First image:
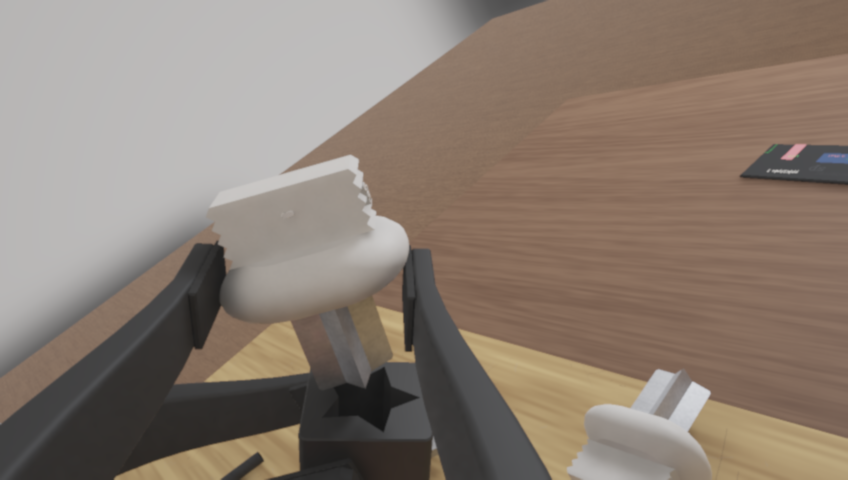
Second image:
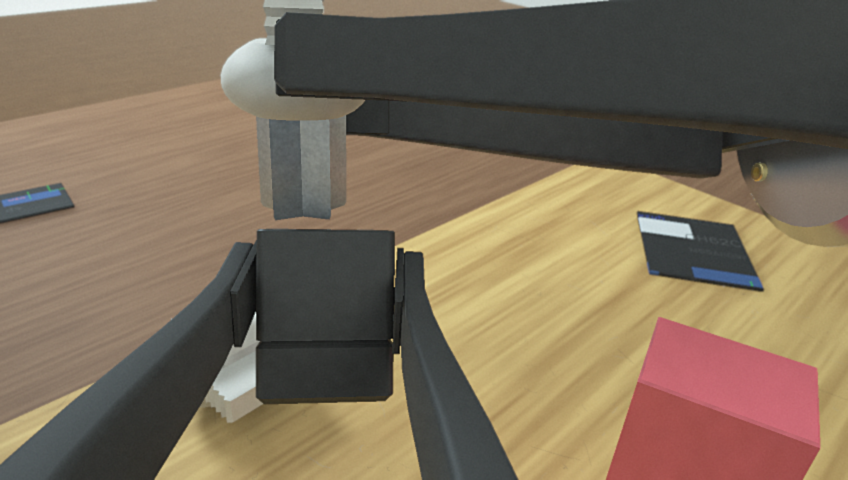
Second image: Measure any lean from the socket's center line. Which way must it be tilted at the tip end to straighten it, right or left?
left

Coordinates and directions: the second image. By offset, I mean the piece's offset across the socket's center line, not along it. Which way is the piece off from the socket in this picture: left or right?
left

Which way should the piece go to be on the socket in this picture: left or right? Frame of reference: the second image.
right

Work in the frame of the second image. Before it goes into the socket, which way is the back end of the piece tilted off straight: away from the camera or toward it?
The back end is tilted 18.3° toward the camera.

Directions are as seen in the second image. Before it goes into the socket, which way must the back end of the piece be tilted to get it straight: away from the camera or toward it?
The back end must be tilted 18.3° away from the camera.

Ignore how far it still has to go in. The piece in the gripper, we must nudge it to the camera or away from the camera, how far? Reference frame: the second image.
Away from the camera, 3.4 mm.

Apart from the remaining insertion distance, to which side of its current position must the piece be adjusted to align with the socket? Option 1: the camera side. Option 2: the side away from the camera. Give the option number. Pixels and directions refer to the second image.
2

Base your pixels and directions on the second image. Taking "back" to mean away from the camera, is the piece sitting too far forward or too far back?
too far forward
